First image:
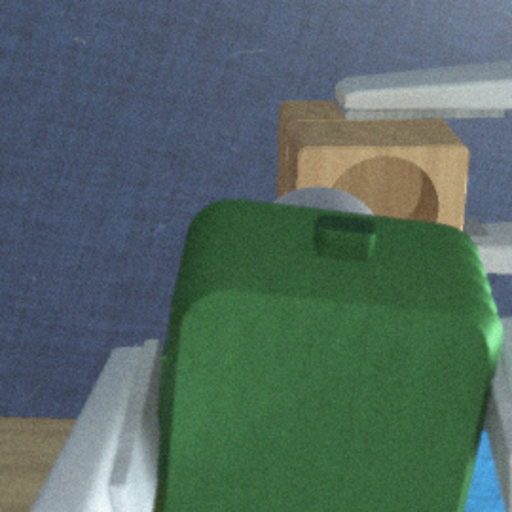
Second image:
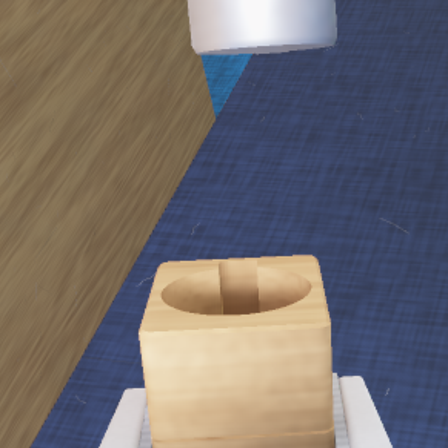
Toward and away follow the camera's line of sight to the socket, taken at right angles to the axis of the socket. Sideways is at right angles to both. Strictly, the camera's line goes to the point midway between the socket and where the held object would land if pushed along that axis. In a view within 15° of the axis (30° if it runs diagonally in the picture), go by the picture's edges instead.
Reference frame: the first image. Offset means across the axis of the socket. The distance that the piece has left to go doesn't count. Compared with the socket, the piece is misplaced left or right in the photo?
Left
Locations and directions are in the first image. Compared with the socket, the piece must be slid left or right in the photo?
Right
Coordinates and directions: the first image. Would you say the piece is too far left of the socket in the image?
Yes
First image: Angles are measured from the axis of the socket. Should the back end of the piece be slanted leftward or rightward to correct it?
It should be slanted rightward.
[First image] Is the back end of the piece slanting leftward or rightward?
It slants leftward.
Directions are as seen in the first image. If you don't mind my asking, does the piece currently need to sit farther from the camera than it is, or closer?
farther
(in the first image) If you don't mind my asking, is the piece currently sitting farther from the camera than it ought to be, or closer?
closer
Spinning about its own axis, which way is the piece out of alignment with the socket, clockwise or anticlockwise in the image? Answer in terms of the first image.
It's out clockwise.
